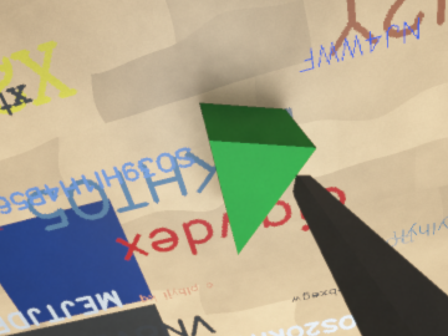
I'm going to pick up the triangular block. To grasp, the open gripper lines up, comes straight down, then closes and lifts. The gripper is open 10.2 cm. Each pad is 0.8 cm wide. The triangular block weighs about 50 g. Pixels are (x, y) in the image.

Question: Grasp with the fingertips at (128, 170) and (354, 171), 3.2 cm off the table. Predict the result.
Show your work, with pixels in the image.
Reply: Way in: clear.
The fingers overlap it by 0.9 cm from their tips.
Width at the pads: 3.3 cm
Once gripped, the pads press on it about 20° from head-on.
Weight: about 50 g
Center of mass: (243, 160), 0.2 cm horizontally from the middle of where it's gripped
The pads can hold that.
Answer: It's held firmly, and lifts cleanly.
